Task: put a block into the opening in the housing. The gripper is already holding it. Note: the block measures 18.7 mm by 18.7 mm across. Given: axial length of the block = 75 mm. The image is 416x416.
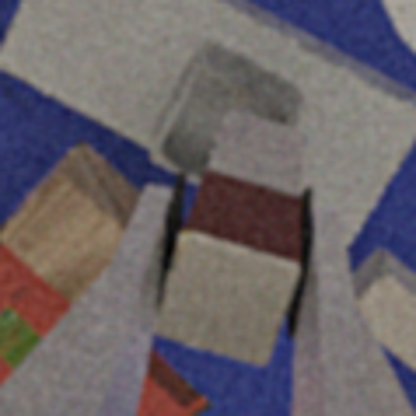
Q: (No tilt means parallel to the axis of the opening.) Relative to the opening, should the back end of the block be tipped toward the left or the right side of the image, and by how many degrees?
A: Toward the right side, 2 degrees
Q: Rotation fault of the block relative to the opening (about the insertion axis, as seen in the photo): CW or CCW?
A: CCW
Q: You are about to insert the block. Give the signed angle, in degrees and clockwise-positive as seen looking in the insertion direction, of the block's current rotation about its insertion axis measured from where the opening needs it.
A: -12°
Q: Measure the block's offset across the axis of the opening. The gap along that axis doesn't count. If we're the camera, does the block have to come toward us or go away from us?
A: away from us
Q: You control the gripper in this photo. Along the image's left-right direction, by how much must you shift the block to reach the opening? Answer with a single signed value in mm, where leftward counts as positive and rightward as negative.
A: +8.4 mm
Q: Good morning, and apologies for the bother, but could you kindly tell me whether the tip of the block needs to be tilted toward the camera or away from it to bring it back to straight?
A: Toward
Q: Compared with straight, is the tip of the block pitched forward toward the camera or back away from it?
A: The tip is pitched back away from the camera.
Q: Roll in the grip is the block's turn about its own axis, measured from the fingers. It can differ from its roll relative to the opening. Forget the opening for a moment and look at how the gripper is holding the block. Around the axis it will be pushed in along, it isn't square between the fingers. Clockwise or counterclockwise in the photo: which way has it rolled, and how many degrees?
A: clockwise, 10 degrees
